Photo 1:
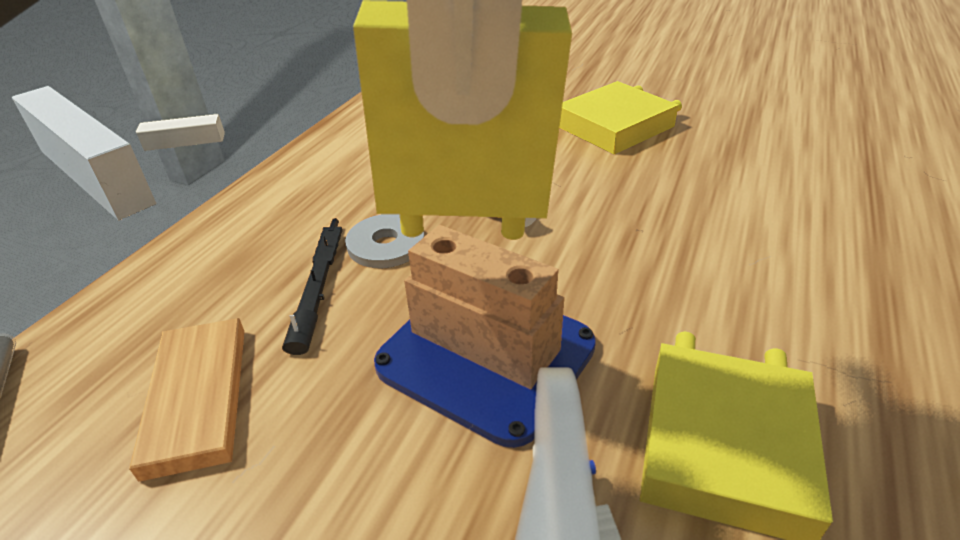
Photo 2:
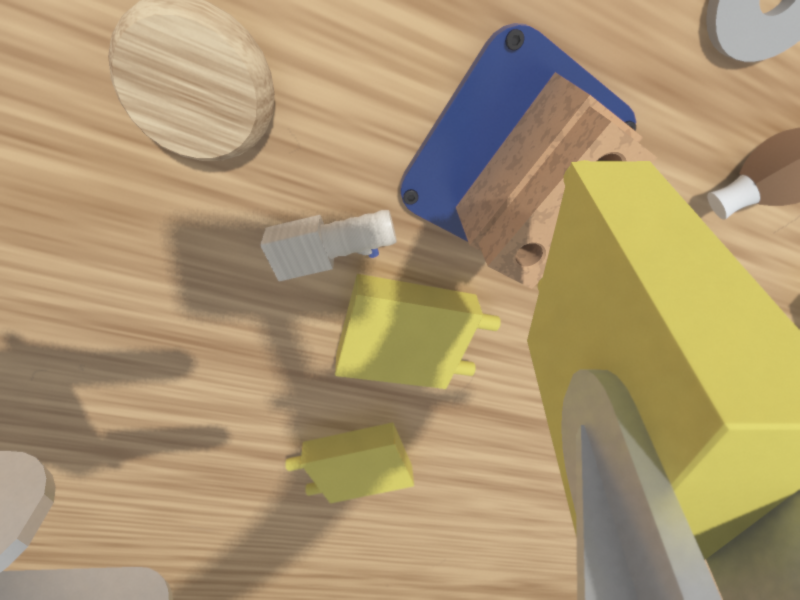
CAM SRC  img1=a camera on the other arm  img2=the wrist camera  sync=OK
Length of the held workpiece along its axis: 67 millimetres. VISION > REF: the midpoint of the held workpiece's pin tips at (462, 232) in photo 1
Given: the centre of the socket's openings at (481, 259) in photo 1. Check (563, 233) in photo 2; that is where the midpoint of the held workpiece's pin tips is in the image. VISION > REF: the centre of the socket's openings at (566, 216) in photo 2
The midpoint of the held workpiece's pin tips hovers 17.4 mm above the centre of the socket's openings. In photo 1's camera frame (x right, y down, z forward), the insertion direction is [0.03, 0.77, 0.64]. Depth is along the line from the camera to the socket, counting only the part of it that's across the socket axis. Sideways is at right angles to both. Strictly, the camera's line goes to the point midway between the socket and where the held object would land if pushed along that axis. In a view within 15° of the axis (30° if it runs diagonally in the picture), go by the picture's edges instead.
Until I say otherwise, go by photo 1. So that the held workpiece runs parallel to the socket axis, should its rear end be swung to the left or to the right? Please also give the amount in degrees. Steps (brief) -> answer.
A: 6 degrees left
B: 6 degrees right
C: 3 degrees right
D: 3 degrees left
Tip at (462, 232)
30 mm back along its center line: (463, 149)
If it were straight, that would be at (456, 144)
The difference has a component of 6.0 px to the right
At about 3.65 px/mm, that's 6.0 / 3.65 = 1.6 mm
Its rear end leans asin(1.6 / 30) = 3° that way, so its tip points to the left
=> D

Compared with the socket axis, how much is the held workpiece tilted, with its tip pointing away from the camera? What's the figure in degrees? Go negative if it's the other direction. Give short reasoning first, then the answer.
If it were straight, the held workpiece would be seen about 54° from end-on
It's seen about 48° from end-on
Its rear end leans 54 - 48 = 6° nearer to the camera, so its tip points further from the camera
=> +6

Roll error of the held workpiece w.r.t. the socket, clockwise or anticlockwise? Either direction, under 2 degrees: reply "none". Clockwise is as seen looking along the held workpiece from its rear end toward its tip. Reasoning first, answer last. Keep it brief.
Across its tip, its midline runs from (401, 230) to (523, 233)
Matched to the socket, that would run from (414, 209) to (514, 256)
So it's rolled about 33° anticlockwise
=> anticlockwise

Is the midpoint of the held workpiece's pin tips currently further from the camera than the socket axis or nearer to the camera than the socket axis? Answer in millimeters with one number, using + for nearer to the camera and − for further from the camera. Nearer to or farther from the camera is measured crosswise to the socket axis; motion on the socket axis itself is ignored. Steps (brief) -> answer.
Photo 1: tip at (462, 232), socket at (481, 259)
Photo 2: tip at (563, 233), socket at (566, 216)
Let g be the gap along the axis, d the offset away from photo 1's camera, and s the offset to the right in photo 1
s ≈ -5.6 mm
In photo 1 it looks 8.5 mm out along the axis: 0.78 g + 0.62 d + 0.01 s = 8.5
In photo 2 it looks -3.0 mm across the axis (right is positive): 0.79 d - 0.62 s = -3.0
Solving: g = 17.5 mm, d = -8.2 mm
=> +8.2

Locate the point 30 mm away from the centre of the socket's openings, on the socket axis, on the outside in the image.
(478, 182)

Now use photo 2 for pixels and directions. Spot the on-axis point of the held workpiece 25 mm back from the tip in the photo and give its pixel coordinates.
(595, 305)

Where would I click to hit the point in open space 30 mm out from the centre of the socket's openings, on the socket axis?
(615, 279)

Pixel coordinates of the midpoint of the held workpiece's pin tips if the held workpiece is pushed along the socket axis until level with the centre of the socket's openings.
(540, 200)

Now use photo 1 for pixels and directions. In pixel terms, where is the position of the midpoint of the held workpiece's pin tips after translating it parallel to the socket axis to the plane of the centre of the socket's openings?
(465, 275)
